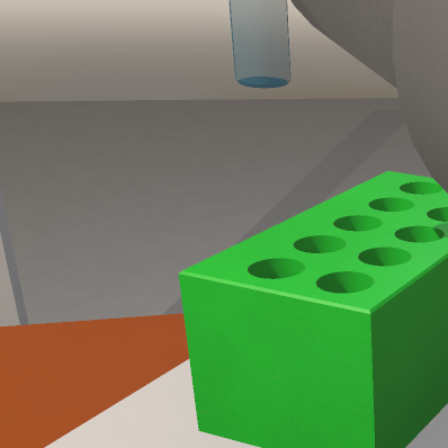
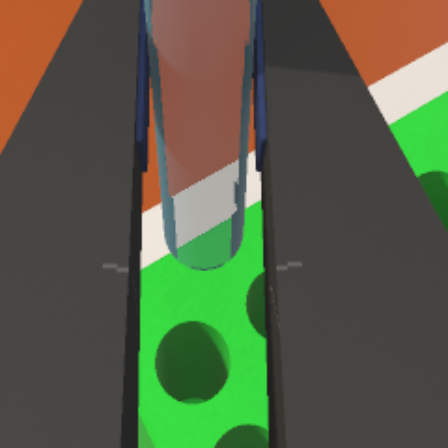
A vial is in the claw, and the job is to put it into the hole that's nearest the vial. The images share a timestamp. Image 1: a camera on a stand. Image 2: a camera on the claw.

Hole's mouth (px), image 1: (276, 268)
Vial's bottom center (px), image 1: (263, 82)
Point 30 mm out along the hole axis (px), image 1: (267, 151)
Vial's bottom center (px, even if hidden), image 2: (203, 230)
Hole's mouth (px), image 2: (192, 361)
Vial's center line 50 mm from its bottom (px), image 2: (201, 70)
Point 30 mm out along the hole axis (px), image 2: (191, 296)
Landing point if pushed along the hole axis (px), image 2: (204, 338)
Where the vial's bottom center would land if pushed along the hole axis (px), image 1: (277, 261)

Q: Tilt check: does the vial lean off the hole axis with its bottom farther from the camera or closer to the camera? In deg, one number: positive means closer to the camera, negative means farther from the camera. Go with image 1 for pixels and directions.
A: -3

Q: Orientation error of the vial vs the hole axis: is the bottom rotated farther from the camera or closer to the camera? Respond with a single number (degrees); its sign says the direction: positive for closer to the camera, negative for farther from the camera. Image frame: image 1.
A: -3

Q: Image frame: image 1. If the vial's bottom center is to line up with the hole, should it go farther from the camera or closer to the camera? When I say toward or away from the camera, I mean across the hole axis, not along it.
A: Closer

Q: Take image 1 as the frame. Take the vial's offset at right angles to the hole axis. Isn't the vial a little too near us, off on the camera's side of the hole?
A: No
